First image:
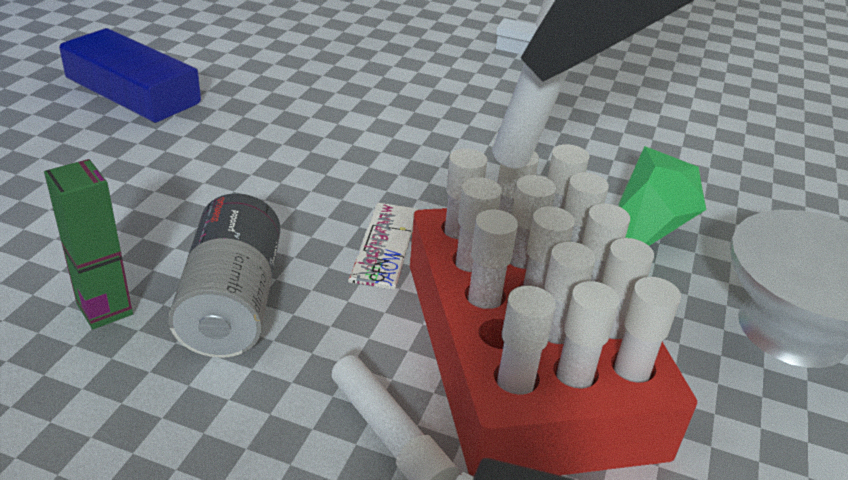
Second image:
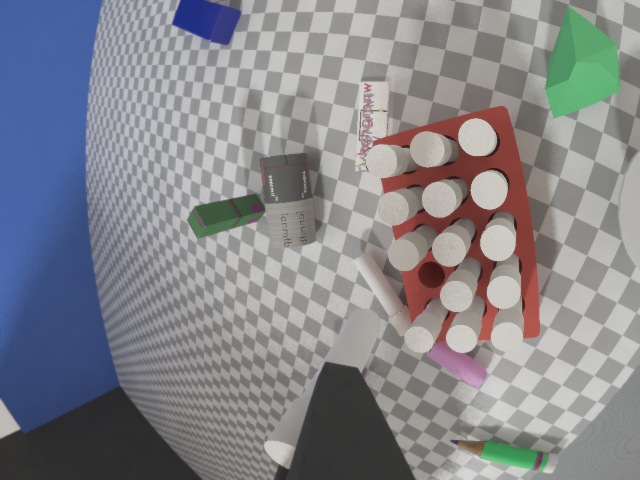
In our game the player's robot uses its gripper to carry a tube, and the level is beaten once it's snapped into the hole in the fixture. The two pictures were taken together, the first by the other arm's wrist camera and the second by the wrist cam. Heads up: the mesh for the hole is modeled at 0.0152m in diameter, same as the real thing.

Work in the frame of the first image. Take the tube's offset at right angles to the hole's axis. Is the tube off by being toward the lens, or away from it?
Away from the lens, 5 mm.

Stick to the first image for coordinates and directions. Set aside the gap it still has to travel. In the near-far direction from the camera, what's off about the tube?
It's too far from the camera.

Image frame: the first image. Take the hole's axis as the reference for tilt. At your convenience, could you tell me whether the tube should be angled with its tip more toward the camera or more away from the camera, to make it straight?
Toward

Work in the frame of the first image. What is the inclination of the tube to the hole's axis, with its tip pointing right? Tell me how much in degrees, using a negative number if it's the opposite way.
-11
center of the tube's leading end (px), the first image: [510, 156]
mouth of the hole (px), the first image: [500, 333]
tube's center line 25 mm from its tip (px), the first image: [537, 89]
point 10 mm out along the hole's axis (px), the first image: [503, 312]
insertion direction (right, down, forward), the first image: [-0.07, 0.79, 0.61]
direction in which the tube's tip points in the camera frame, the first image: [-0.23, 0.67, 0.70]
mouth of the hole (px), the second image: [431, 275]
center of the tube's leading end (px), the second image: [366, 320]
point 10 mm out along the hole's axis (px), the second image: [426, 281]
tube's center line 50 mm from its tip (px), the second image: [307, 430]
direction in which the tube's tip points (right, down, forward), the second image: [0.40, -0.38, 0.84]
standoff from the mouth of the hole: 68 mm
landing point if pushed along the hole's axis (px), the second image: [421, 264]
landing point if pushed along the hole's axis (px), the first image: [483, 321]

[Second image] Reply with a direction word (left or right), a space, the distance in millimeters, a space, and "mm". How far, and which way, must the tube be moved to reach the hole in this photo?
right 6 mm

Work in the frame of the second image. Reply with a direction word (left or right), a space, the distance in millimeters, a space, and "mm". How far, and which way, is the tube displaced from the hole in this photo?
left 6 mm
